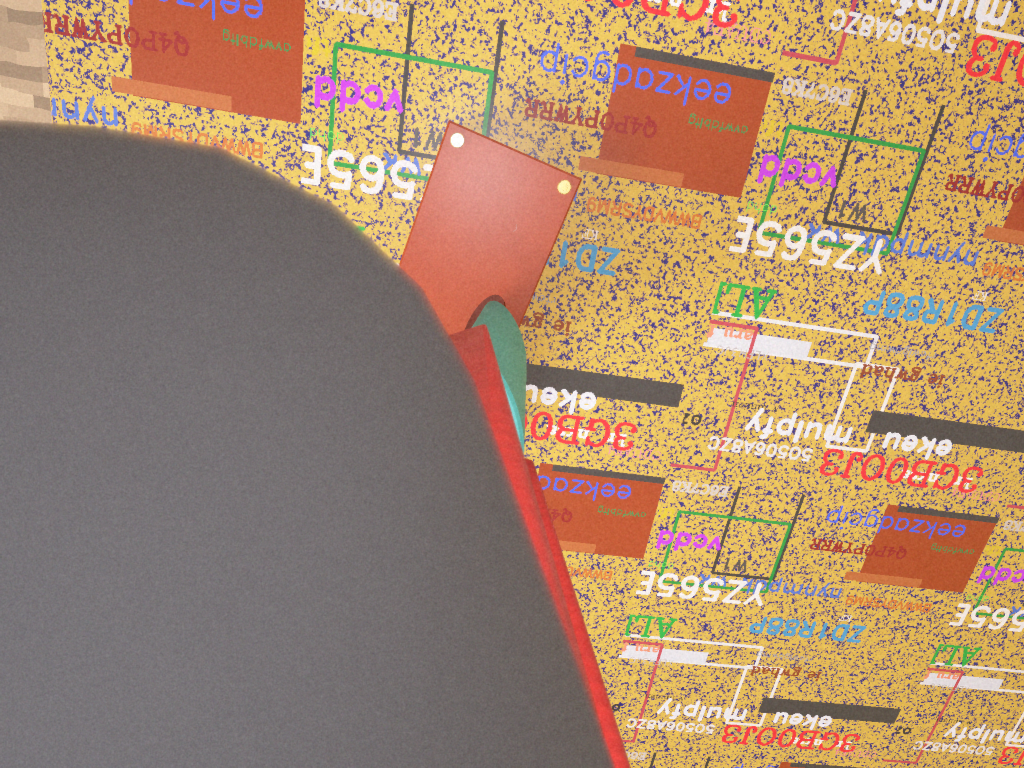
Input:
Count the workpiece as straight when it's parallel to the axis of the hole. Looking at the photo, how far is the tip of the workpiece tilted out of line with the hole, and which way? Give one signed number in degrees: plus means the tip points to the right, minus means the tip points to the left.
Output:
4°

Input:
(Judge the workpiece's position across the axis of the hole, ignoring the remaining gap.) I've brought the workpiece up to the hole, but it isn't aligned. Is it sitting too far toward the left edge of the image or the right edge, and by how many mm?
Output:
The right edge, 8.7 mm

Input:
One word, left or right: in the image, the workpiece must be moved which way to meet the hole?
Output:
left

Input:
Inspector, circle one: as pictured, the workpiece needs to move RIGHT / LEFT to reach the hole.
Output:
Left

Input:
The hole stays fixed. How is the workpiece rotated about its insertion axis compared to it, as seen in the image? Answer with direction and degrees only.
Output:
counterclockwise 40 degrees

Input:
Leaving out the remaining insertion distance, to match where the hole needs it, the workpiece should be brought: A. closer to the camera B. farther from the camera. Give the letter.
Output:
A

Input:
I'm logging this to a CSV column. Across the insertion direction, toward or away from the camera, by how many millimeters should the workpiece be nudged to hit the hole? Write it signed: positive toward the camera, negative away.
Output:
1.8

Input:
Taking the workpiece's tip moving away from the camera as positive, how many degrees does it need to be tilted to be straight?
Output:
-6°

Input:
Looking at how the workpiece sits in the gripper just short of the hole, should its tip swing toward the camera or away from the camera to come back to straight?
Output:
Its tip should swing 6° toward the camera.

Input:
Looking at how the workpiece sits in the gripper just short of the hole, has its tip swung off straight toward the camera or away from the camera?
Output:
Its tip has swung 6° away from the camera.
